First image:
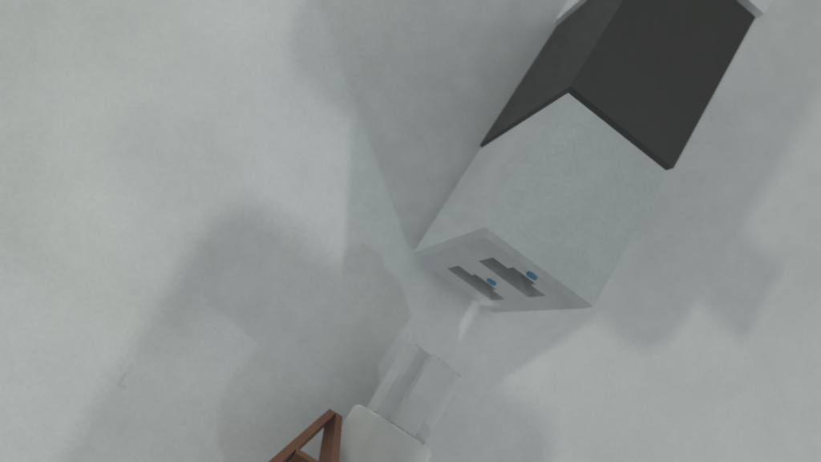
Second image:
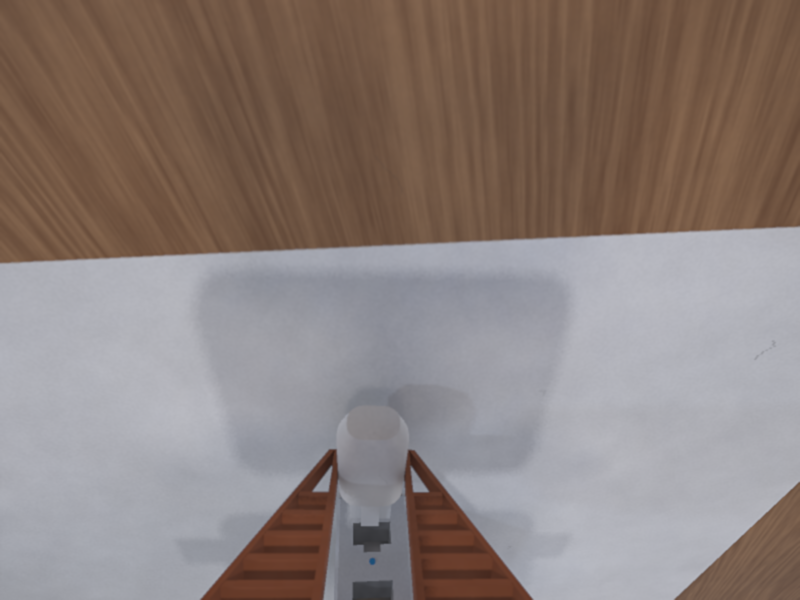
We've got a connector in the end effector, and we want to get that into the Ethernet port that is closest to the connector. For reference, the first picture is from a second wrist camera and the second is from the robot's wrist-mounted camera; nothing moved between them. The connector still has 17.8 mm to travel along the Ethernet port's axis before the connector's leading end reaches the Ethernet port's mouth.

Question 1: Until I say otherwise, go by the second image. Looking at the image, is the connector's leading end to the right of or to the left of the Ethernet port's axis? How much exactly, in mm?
left, 0.8 mm
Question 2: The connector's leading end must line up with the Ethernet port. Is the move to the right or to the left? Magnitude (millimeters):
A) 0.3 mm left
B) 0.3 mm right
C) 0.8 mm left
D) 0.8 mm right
D
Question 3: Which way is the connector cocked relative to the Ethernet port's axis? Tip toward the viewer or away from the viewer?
away
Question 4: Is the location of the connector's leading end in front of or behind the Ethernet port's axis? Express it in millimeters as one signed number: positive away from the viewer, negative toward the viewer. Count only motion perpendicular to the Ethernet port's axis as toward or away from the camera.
+0.1
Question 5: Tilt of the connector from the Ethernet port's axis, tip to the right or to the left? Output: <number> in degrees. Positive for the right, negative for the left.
0
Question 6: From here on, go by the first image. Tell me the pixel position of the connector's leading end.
(433, 360)
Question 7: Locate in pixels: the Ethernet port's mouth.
(475, 283)
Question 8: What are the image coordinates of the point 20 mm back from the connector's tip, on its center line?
(380, 450)
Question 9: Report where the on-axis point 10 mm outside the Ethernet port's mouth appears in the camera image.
(450, 324)
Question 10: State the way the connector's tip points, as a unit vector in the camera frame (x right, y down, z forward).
[0.52, -0.80, 0.31]
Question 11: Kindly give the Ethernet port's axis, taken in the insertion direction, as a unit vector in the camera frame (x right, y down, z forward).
[0.53, -0.81, 0.27]
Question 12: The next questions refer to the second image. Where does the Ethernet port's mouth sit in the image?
(371, 533)
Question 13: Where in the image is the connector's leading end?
(370, 507)
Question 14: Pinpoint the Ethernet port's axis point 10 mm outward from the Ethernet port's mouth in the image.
(372, 519)
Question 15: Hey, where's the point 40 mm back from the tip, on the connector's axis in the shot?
(372, 437)
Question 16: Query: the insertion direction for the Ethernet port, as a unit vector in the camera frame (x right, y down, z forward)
[-0.05, 0.74, 0.67]
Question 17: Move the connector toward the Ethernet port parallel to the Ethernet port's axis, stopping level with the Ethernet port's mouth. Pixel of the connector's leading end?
(369, 533)
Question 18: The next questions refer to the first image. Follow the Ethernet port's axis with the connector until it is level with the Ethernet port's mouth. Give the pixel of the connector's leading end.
(478, 285)
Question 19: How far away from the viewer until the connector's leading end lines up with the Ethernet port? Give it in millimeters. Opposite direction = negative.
-0.4
